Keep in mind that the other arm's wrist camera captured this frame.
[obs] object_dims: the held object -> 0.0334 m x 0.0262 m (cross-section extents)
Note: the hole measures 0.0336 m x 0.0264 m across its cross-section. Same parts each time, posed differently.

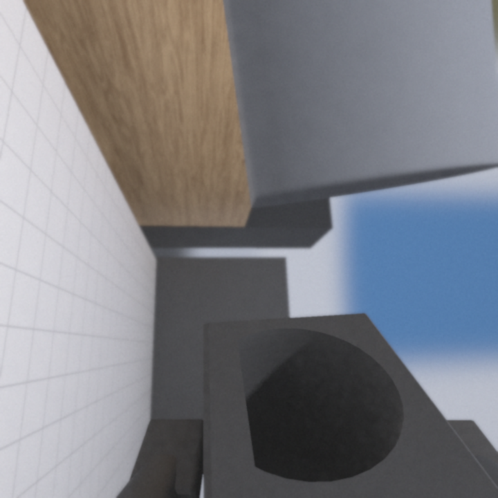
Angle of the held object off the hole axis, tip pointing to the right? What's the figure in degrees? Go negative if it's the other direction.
12
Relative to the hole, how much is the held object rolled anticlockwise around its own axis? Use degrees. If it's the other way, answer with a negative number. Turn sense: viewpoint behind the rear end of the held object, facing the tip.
-5
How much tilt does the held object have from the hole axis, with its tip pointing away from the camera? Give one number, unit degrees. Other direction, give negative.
-16
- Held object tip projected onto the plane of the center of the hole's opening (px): (310, 413)
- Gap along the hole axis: 35.5 mm

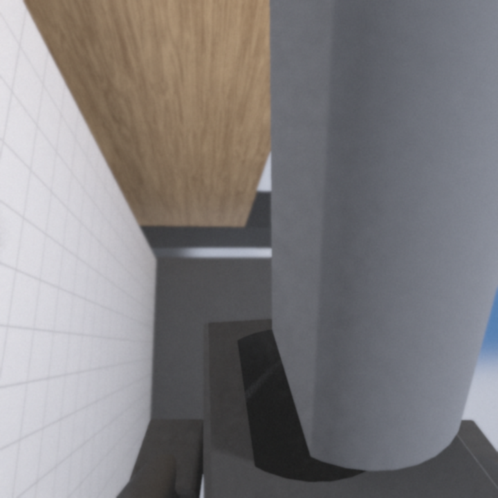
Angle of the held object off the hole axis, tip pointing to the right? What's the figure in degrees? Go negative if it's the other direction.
2
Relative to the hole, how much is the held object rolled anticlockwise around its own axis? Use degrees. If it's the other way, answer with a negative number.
0
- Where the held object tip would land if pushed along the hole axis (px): (341, 394)
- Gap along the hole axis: 4.8 mm
